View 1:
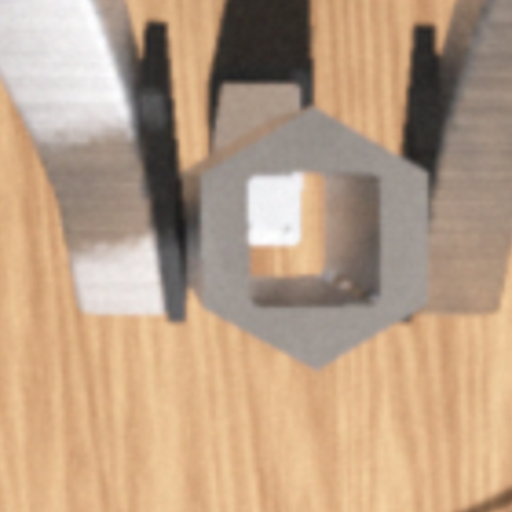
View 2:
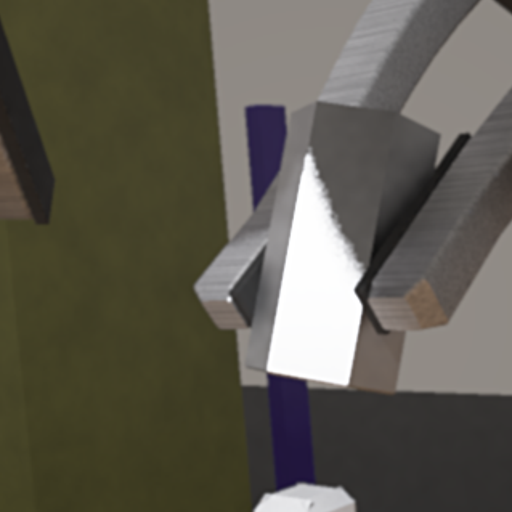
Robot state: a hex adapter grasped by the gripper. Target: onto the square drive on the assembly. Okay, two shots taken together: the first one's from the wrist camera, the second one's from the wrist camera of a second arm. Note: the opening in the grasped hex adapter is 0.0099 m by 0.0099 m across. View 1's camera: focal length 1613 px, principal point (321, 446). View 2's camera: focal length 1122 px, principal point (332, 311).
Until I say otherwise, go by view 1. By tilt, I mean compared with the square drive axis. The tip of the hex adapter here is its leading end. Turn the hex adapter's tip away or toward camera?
toward

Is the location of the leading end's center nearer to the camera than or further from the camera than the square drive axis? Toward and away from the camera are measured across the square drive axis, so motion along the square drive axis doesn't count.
Nearer

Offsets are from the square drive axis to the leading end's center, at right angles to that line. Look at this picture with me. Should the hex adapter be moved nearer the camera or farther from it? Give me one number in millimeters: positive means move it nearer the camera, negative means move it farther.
-2.5 mm

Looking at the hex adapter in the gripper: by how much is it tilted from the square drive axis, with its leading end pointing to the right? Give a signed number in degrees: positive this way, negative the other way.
-5.4

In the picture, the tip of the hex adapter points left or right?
left

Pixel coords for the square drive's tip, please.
(254, 204)

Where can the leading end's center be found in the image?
(271, 223)

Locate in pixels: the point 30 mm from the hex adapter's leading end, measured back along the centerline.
(310, 238)

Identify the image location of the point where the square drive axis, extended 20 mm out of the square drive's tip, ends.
(250, 268)

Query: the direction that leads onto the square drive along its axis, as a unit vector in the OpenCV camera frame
[-0.02, -0.43, 0.90]

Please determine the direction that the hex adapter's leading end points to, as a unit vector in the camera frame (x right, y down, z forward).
[-0.13, -0.17, 0.98]

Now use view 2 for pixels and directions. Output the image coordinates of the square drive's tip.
(303, 491)

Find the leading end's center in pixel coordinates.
(318, 381)

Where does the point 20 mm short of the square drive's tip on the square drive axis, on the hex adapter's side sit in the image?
(290, 336)

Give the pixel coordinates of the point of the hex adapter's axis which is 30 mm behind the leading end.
(360, 150)

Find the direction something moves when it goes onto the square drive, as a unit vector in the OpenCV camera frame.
[0.08, 0.99, 0.09]

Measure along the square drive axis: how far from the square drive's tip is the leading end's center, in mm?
13.9 mm

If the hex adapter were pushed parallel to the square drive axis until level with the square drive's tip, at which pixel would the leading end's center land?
(327, 488)

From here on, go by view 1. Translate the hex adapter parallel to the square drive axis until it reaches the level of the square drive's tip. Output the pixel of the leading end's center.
(273, 182)

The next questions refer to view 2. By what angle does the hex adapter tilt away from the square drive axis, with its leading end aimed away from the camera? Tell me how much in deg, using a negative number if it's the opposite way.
-7.5
